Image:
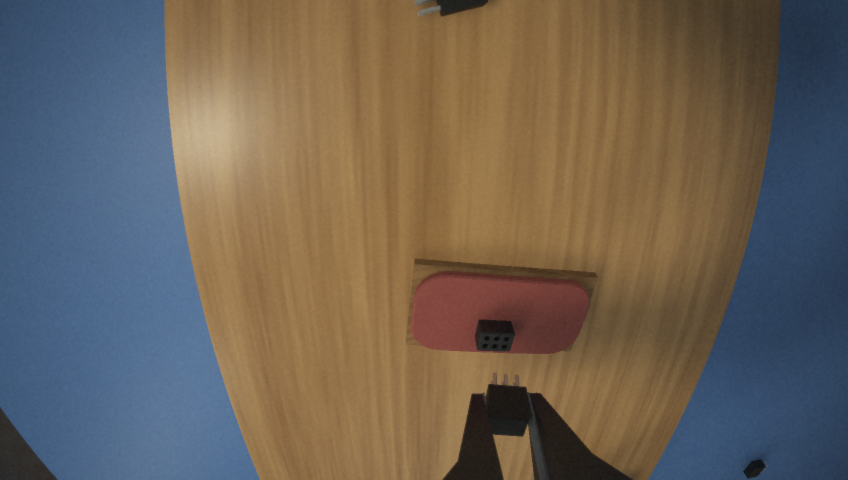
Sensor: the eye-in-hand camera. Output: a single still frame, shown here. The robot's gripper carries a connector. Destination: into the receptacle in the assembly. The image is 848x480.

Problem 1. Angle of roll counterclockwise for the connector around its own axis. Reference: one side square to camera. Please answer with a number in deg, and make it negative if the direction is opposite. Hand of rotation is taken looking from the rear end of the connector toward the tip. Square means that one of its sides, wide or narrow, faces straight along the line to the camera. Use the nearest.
-12
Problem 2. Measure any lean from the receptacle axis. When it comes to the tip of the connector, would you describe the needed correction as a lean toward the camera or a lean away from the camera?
Toward
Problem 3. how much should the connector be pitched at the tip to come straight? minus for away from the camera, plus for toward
+3°
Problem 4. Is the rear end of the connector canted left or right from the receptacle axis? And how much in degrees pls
Left, 7°
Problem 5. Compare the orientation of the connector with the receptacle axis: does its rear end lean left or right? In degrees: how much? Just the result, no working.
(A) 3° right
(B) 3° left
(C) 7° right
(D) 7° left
D
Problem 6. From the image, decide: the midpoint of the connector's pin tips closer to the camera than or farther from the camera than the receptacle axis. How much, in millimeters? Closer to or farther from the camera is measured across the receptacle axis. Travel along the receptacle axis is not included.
Closer, 0.9 mm
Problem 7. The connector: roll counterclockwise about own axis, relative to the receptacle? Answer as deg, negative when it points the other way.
3
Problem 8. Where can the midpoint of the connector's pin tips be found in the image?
(504, 379)
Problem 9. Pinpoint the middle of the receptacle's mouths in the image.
(496, 342)
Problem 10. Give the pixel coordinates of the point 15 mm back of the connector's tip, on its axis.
(505, 415)
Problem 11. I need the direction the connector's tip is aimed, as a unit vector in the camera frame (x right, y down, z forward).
[0.11, -0.45, 0.89]
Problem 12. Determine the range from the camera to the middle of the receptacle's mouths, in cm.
15.1 cm
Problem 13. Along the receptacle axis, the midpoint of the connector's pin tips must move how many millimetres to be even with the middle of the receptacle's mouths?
18.4 mm
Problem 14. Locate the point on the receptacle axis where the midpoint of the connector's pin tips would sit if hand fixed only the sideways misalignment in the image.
(505, 380)
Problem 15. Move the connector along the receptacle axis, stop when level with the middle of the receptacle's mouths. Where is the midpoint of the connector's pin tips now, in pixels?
(495, 340)
